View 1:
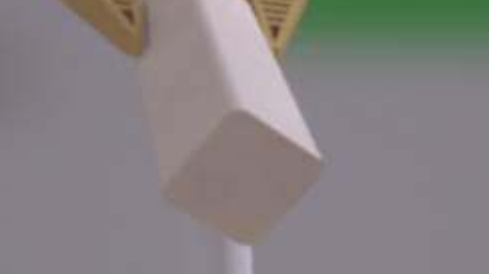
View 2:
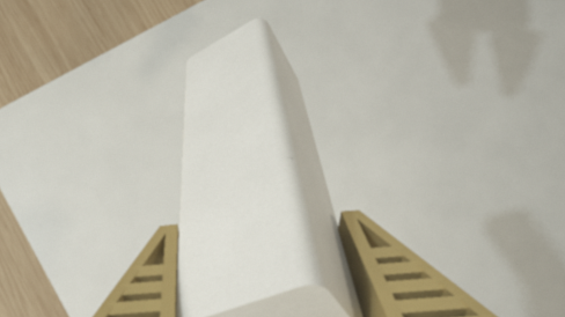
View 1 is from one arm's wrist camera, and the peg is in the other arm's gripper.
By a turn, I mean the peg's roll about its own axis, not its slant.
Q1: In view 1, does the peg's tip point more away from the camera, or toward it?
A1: toward
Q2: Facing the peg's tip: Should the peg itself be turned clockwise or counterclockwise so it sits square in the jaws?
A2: counterclockwise
